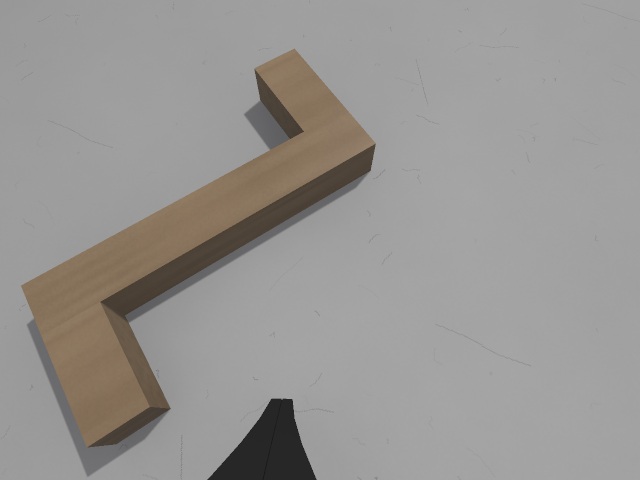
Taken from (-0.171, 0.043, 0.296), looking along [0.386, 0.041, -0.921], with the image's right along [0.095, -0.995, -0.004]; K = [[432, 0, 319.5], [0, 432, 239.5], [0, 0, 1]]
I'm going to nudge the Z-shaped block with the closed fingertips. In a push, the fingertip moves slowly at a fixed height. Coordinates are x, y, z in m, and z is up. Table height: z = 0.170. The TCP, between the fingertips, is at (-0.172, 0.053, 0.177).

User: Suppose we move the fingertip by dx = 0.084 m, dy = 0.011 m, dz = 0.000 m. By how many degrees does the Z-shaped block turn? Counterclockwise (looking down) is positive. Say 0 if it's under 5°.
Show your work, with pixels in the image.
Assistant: The push goes from (282, 425) to (280, 145).
In the image, it goes mostly up.
The center of mass is at (216, 221).
The push's line passes right of the center of mass.
Pushing up, right of the center of mass, turns it counterclockwise.
Answer: 20
